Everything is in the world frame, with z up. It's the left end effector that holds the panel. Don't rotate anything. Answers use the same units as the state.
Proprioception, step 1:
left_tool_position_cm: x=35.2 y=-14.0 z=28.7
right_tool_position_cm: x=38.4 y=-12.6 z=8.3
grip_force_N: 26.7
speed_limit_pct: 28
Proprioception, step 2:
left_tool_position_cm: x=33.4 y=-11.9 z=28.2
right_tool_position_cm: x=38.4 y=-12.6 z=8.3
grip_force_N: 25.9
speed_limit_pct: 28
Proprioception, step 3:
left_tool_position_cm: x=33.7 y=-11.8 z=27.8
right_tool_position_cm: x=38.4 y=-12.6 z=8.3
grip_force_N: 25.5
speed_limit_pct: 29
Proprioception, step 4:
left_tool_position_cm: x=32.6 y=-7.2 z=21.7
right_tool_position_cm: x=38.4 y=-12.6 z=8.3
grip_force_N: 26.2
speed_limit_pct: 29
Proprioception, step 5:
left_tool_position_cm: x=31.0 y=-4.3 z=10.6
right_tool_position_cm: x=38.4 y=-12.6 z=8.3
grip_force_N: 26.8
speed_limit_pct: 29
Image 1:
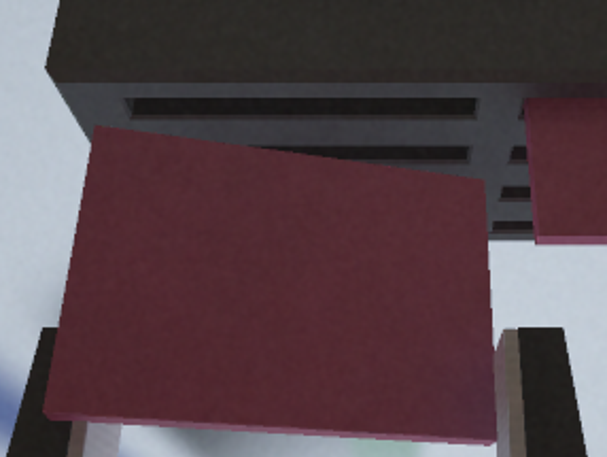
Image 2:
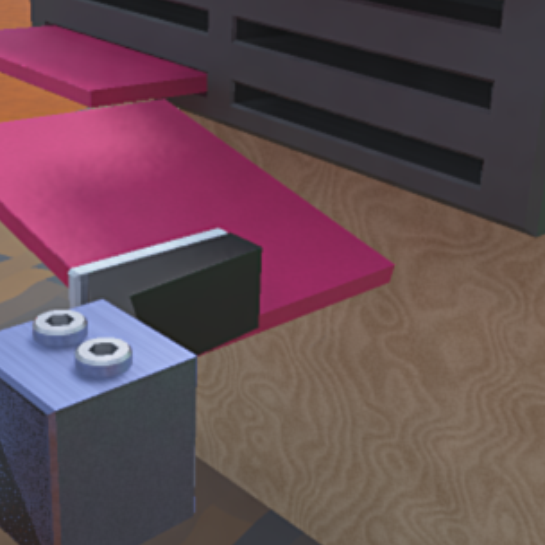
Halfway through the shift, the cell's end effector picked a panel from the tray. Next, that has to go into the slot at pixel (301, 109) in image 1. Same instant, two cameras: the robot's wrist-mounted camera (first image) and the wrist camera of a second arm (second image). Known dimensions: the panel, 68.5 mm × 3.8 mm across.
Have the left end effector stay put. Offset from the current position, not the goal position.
x=0.0 y=0.0 z=0.0
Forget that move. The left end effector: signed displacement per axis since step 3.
x=-2.7 y=7.5 z=-17.2
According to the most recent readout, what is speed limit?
29%
